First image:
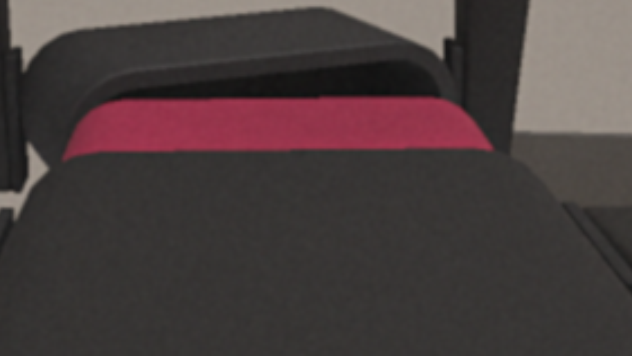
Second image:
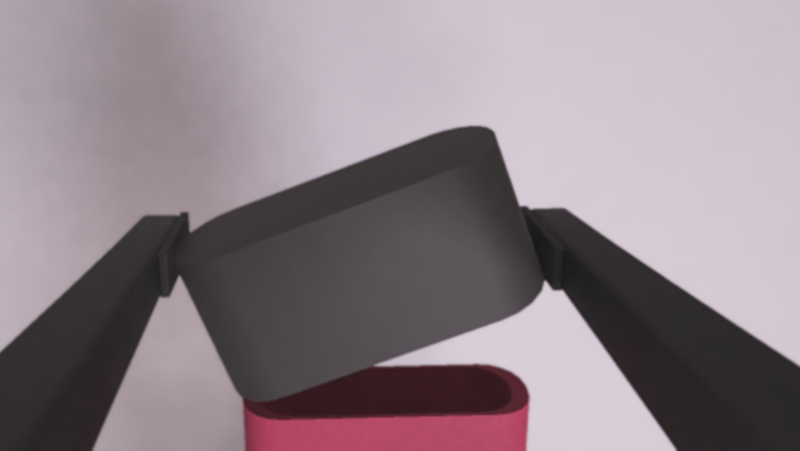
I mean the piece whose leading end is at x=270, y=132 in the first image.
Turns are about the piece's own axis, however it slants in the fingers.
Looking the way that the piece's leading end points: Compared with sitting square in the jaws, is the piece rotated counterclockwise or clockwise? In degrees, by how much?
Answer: 0 deg
